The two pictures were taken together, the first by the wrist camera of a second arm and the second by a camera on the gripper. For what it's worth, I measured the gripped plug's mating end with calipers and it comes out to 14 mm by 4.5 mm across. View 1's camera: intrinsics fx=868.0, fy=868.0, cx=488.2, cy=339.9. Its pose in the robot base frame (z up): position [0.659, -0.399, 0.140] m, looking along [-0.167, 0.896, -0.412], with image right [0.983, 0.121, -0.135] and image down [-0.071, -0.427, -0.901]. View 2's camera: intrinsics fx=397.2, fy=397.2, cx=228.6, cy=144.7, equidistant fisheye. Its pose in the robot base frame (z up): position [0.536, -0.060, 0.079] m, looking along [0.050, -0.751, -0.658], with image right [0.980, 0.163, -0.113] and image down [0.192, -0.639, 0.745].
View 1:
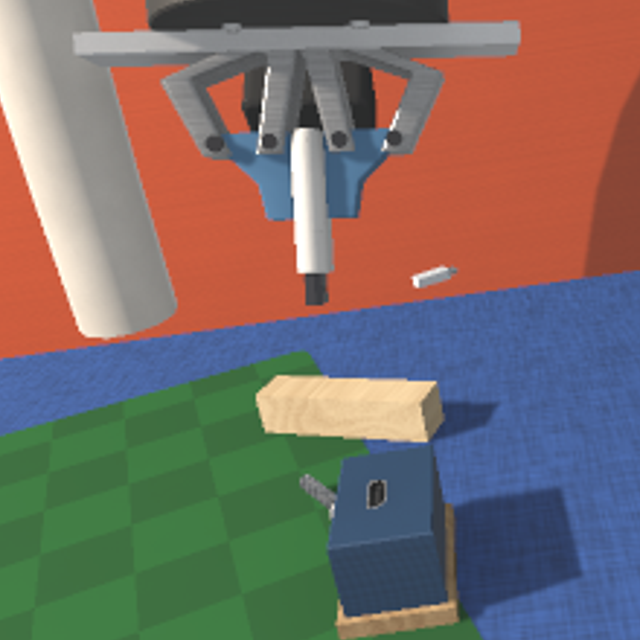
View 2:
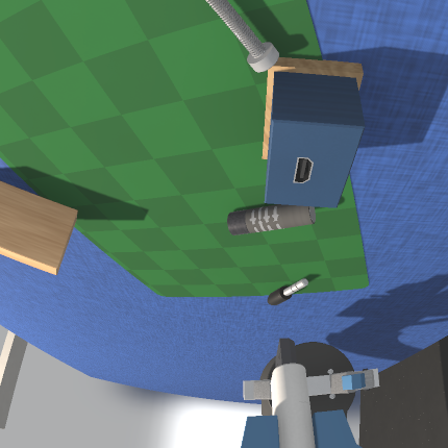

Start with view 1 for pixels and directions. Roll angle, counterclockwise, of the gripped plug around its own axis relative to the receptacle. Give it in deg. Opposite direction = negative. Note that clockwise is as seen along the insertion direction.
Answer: 0
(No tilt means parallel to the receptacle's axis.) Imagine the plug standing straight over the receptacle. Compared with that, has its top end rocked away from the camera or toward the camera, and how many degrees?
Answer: Away from the camera, 16 degrees.
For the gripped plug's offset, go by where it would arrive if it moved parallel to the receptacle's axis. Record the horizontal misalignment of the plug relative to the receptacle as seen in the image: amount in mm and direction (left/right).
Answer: 4.5 mm left
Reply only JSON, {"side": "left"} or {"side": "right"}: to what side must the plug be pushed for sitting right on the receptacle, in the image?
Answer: {"side": "right"}
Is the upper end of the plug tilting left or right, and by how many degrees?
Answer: Right, 10 degrees
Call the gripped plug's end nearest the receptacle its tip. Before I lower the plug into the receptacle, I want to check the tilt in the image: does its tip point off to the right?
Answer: No
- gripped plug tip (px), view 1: (318, 303)
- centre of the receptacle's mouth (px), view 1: (377, 493)
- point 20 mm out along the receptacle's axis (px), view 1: (365, 440)
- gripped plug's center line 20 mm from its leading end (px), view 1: (314, 234)
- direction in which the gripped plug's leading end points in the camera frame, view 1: [0.03, 0.99, 0.12]
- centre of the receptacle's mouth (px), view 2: (303, 170)
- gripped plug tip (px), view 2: (284, 349)
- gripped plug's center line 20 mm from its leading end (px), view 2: (290, 409)
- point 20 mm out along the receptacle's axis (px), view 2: (303, 215)
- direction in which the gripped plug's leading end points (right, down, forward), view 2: [0.00, -0.52, 0.86]
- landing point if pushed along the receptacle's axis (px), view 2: (291, 171)
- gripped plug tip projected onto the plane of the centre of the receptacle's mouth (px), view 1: (363, 497)
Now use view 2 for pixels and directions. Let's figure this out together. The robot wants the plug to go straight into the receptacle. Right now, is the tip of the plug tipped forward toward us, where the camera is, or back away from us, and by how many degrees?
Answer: Back away from us, 17 degrees.
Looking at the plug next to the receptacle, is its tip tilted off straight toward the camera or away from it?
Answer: Its tip is tilted off away from the camera.
